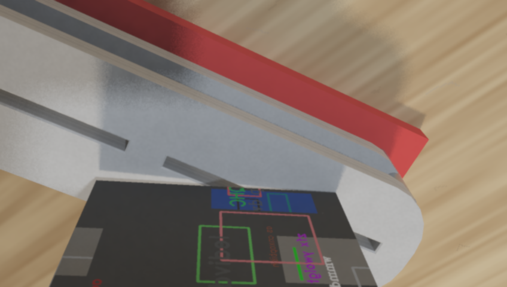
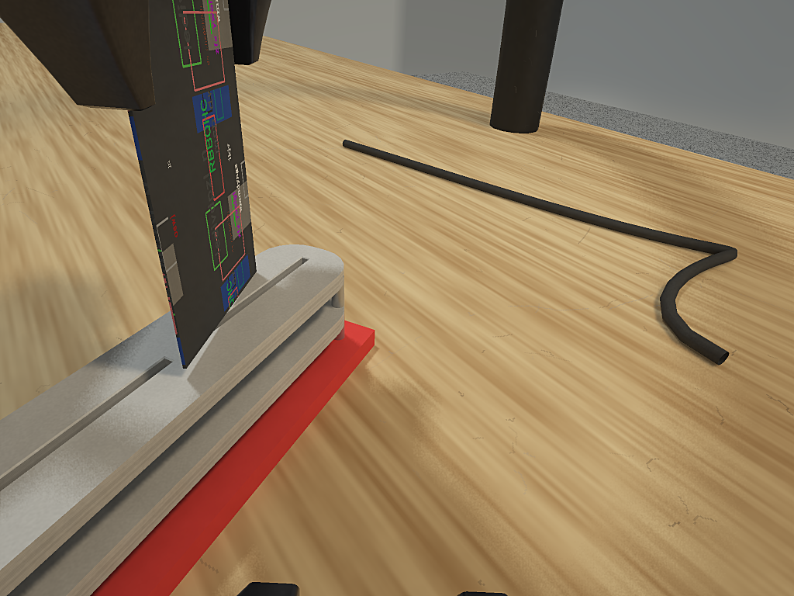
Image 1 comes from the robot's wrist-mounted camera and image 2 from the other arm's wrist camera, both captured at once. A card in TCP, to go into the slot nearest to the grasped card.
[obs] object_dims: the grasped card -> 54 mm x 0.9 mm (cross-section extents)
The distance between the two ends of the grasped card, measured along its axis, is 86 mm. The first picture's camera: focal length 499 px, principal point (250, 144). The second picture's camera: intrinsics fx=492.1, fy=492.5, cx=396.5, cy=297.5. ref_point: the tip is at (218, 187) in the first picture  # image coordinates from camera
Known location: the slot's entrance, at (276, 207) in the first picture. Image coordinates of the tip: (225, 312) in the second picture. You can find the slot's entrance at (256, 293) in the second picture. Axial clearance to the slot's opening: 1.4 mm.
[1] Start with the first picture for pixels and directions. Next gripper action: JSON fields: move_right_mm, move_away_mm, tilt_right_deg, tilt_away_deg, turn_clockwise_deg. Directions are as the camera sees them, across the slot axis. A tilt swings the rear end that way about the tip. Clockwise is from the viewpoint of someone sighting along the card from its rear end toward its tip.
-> {"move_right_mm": 13.1, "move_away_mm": 6.4, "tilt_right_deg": -3, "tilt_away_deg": 0, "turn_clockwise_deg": 20}
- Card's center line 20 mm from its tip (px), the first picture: (219, 239)
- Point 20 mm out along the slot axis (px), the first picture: (283, 260)
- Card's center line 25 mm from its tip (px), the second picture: (214, 235)
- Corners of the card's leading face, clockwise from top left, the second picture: (252, 273), (255, 273), (189, 365), (185, 365)
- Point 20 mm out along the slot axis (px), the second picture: (250, 237)
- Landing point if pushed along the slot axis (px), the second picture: (226, 316)
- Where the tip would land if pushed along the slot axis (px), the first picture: (219, 184)
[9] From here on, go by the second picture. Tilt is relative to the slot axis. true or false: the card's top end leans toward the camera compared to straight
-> false
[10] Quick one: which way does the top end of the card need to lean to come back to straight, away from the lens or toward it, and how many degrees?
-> Toward the lens, 3°
